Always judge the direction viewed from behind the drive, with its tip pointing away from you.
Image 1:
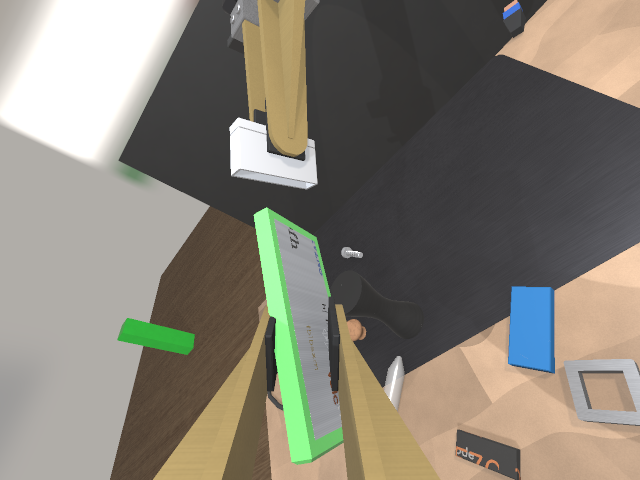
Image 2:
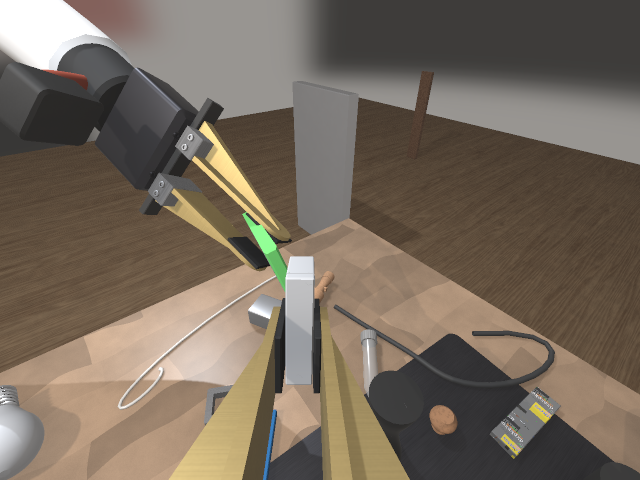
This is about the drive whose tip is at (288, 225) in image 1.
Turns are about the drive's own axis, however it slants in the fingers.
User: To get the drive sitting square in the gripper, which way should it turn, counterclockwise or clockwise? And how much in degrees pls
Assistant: 30.8° clockwise
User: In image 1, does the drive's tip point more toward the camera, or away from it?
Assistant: away
